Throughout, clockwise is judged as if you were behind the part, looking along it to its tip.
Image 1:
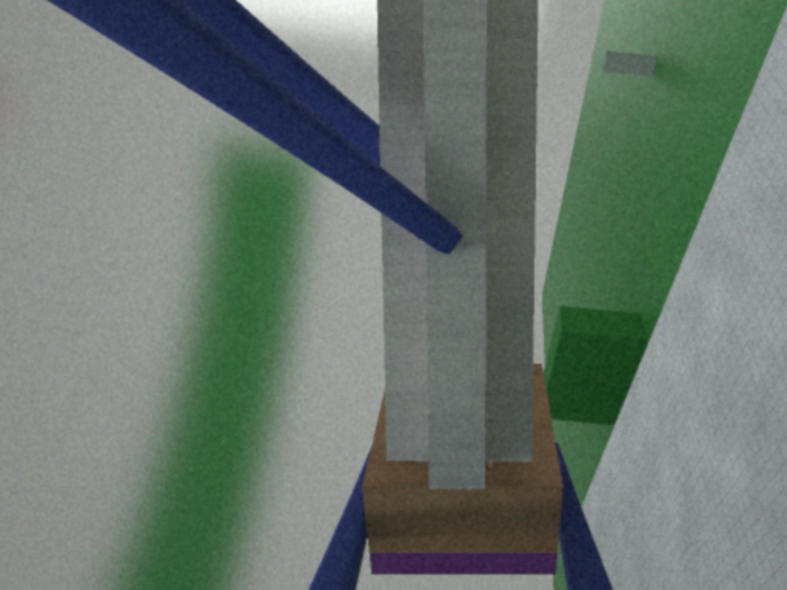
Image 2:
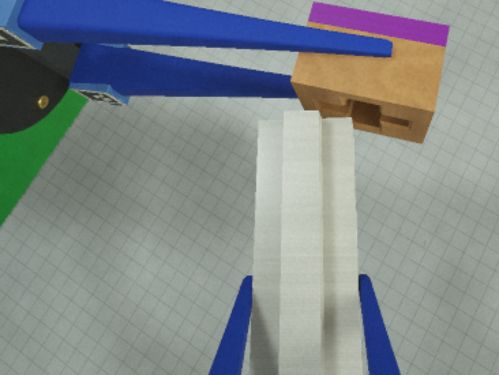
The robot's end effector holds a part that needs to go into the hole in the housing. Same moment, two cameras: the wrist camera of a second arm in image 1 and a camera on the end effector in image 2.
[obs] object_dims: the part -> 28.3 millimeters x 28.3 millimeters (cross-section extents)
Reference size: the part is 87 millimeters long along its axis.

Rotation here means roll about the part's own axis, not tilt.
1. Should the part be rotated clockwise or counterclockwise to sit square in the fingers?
Clockwise
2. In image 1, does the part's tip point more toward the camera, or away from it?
Away
